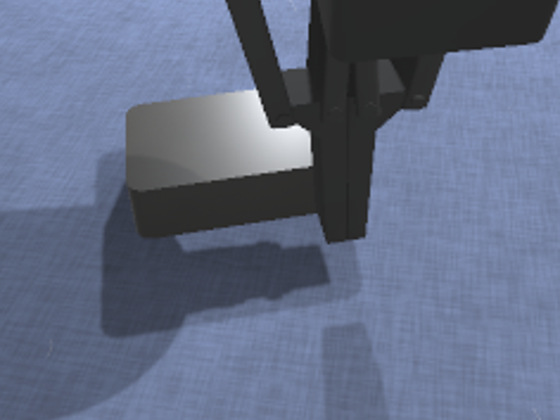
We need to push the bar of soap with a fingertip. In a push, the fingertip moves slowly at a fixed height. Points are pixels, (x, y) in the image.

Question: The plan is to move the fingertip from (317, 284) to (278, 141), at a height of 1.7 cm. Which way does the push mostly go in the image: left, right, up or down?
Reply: up

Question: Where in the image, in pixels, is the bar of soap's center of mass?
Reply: (235, 155)

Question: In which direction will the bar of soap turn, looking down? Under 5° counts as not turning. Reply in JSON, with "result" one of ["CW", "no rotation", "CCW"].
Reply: {"result": "CCW"}
